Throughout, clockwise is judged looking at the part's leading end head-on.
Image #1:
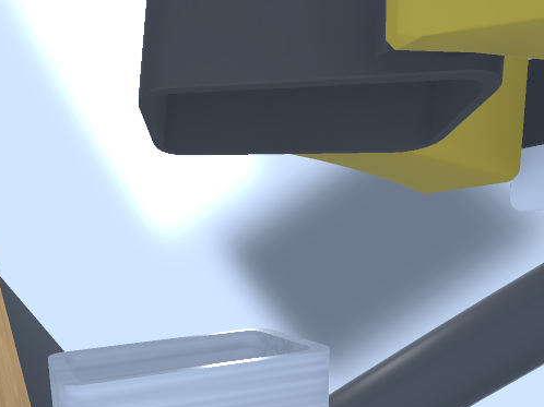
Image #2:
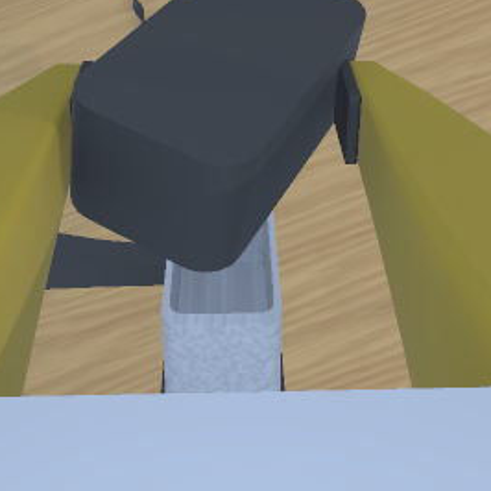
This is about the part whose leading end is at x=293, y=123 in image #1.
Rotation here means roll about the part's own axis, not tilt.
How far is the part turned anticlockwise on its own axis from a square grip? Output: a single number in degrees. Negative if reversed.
29
